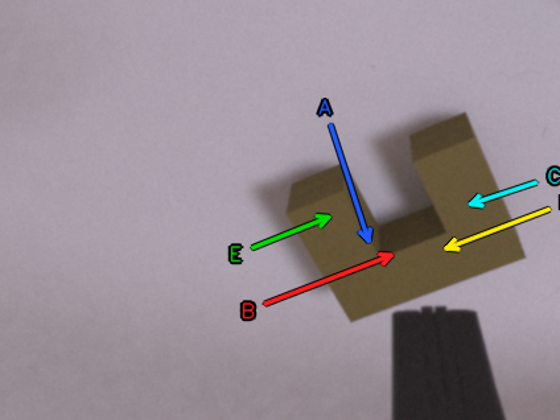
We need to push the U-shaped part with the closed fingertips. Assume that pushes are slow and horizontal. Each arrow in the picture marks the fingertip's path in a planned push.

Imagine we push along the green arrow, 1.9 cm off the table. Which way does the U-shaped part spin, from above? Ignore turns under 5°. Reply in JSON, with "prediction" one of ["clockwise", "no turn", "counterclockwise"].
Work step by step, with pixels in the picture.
The push goes from (252, 247) to (328, 217).
In the picture, it goes mostly right.
The center of mass is at (409, 226). Projected to the push's height, it's at (410, 233).
The push's line passes above the center of mass.
Pushing right, above the center of mass, turns it clockwise.
Answer: {"prediction": "clockwise"}
